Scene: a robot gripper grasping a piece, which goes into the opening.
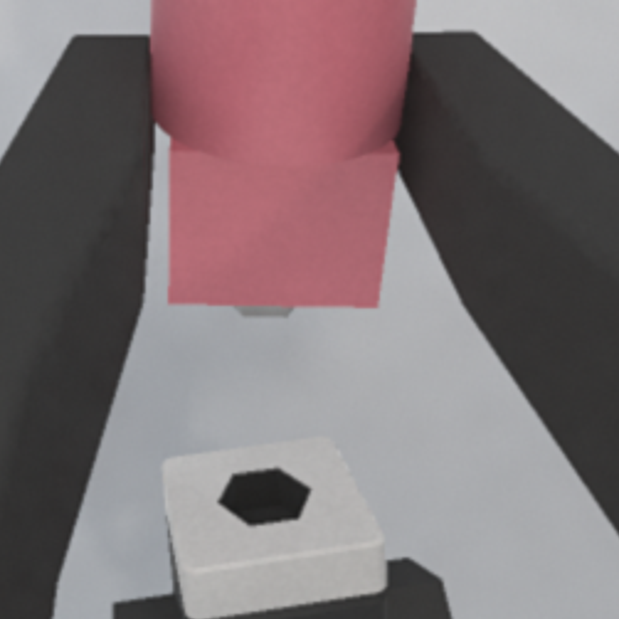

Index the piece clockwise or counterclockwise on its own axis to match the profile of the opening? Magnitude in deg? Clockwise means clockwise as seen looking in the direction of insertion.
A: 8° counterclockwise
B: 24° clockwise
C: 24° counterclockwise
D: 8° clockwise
A
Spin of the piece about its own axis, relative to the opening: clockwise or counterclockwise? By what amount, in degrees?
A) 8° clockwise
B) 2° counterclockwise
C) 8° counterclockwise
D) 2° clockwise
A
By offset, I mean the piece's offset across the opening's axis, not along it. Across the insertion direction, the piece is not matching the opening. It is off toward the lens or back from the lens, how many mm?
Toward the lens, 4.6 mm.
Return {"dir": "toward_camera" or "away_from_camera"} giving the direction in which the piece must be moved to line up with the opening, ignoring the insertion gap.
{"dir": "away_from_camera"}
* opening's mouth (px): (264, 495)
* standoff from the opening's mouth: 28.2 mm
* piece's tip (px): (262, 294)
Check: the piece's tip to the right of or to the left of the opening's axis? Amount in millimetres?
right, 1.0 mm
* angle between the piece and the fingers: 89°
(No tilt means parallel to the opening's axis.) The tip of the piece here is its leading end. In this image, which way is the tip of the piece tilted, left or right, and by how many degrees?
Left, 6 degrees
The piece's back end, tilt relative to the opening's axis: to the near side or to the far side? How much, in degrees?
near side, 12°
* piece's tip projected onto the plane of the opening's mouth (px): (274, 520)
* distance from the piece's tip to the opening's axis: 4.7 mm
